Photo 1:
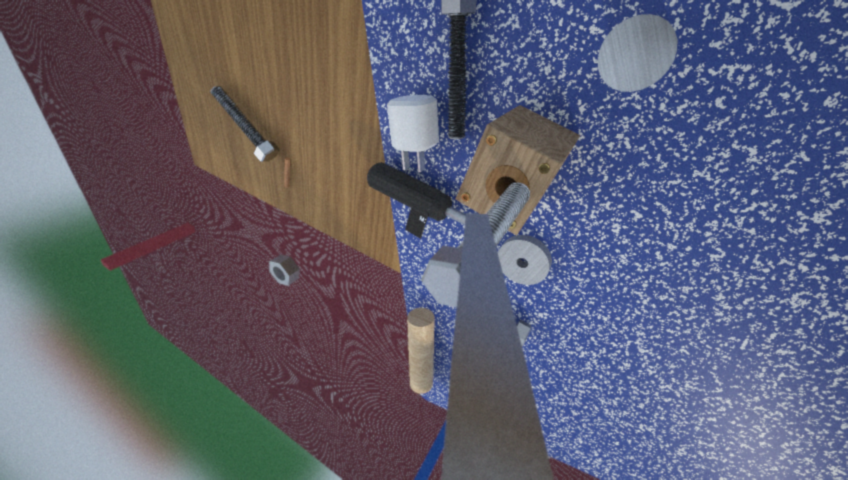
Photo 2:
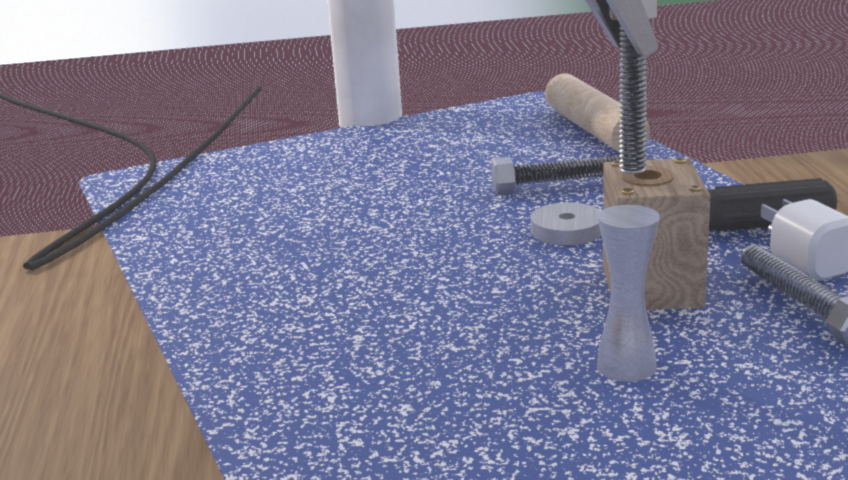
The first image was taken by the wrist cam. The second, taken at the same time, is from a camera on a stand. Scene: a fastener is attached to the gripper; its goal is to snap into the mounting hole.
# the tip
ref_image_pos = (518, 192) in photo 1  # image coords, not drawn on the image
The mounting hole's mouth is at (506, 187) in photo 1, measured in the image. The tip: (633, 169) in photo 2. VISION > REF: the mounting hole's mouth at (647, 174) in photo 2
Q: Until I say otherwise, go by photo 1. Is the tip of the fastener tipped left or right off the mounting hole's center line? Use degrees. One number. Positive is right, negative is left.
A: +0.2
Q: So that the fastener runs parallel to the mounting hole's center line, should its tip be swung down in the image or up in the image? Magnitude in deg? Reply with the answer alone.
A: 2.2° down
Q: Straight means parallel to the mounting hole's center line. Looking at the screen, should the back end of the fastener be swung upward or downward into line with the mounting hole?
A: upward
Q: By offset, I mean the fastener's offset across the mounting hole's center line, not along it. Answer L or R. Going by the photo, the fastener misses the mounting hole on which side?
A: R
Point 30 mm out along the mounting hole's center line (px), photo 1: (485, 211)
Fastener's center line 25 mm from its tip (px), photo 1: (501, 215)
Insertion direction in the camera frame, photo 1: [0.49, -0.46, 0.74]
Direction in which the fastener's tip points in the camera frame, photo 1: [0.49, -0.49, 0.72]
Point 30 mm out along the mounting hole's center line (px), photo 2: (649, 110)
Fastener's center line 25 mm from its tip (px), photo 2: (632, 115)
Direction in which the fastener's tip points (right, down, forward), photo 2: [0.07, 0.93, 0.37]
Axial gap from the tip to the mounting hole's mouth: 4 mm
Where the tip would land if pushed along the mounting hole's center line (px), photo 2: (632, 177)
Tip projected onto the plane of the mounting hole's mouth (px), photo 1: (521, 190)
